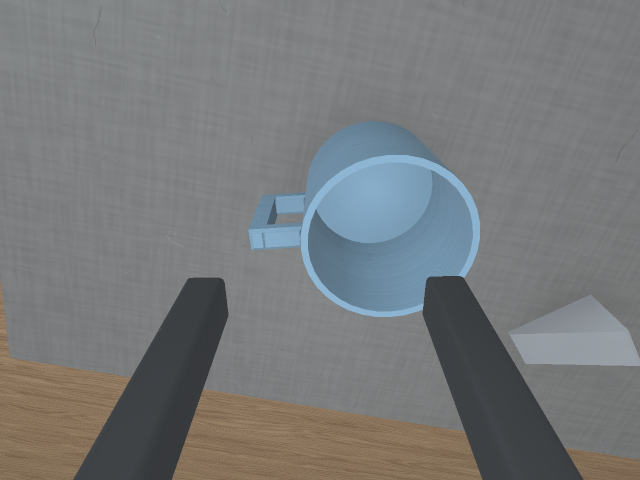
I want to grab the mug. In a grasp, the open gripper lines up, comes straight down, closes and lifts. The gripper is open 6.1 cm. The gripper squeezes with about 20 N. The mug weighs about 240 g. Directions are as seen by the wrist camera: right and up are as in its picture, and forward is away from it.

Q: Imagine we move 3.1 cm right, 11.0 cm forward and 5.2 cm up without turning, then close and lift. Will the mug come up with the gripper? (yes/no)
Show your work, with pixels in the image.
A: Open fingertips: [323, 179] and [431, 178]
Their height above the table: 4.3 cm
Way in: a finger hits the mug at [472, 219].
Answer: no
